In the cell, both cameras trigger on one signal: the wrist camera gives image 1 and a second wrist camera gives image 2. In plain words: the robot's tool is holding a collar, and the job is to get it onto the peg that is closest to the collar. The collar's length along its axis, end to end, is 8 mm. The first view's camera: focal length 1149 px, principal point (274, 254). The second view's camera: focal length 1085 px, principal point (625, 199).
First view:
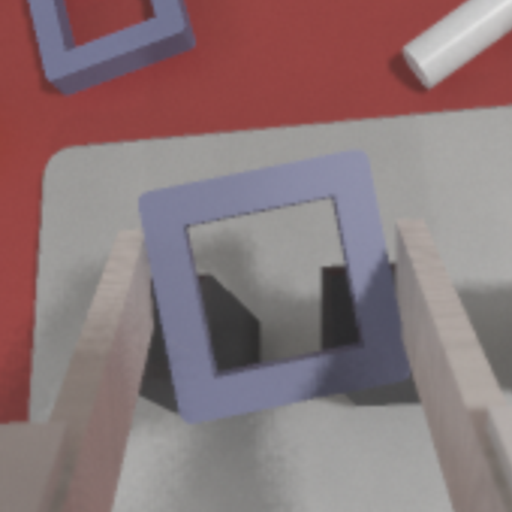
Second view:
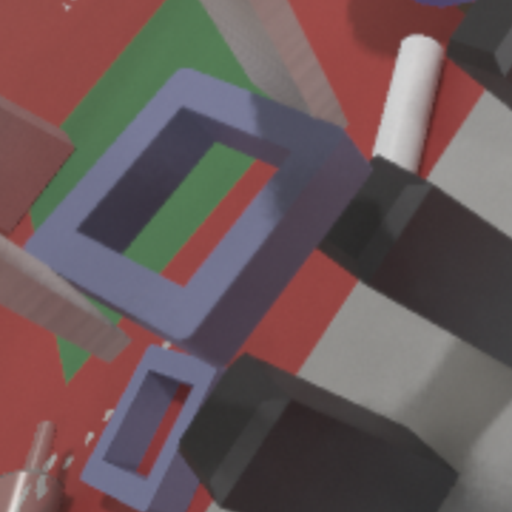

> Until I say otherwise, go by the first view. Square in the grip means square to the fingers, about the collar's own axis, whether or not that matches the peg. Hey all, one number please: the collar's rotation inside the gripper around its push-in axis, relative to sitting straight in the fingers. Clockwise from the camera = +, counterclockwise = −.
-9°

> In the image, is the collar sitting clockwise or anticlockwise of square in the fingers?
anticlockwise

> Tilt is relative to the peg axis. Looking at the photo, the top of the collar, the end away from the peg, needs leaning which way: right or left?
left

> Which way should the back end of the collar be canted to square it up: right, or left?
It should be canted left.

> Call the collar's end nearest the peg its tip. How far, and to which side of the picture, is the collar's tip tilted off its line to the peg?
13° to the left

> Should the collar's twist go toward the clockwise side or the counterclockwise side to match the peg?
clockwise

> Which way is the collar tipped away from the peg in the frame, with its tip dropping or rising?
rising

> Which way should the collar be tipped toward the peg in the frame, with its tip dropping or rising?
dropping

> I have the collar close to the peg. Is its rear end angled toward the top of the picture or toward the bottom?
Bottom

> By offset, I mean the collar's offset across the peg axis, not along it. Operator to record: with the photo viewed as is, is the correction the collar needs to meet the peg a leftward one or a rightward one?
Rightward

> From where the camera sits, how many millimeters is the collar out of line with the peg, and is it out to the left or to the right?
11 mm, to the left
